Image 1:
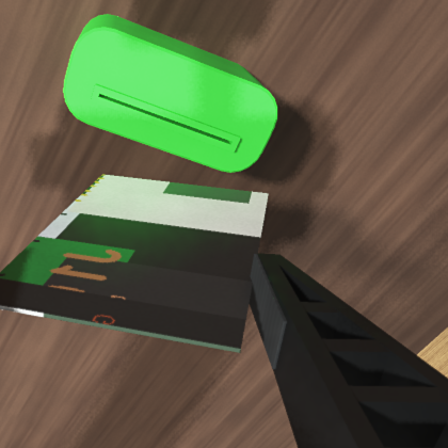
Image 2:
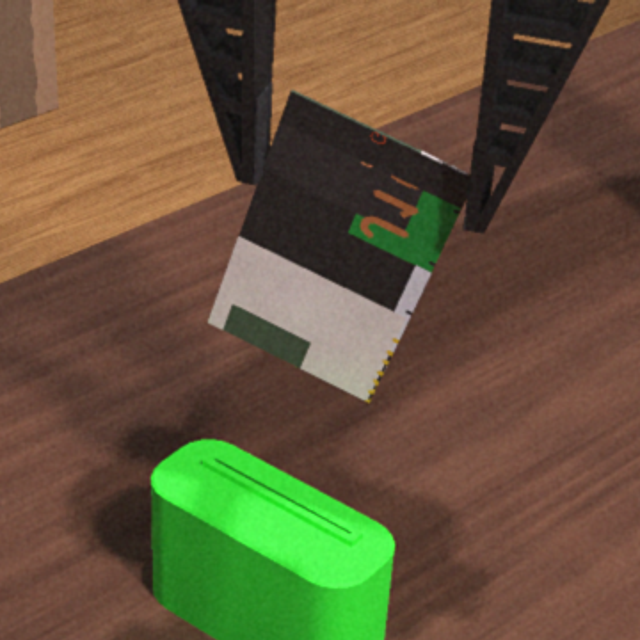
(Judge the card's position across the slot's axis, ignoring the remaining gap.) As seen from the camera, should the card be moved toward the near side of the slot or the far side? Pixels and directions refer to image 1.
near
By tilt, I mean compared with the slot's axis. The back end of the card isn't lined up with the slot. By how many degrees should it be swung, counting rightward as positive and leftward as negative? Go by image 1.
+15°
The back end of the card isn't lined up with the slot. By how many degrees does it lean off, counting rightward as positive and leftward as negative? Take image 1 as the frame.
-15°
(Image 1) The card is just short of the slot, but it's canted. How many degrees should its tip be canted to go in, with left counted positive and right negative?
+15°
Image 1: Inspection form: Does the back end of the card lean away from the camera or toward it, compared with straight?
The back end leans 7° toward the camera.
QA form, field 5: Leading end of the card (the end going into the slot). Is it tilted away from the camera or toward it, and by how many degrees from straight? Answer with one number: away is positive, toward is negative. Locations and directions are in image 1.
7°
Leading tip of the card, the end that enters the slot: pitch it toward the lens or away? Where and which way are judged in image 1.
Toward the lens
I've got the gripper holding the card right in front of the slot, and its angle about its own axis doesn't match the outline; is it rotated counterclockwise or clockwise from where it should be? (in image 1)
It's rotated 18° counterclockwise from where it should be.
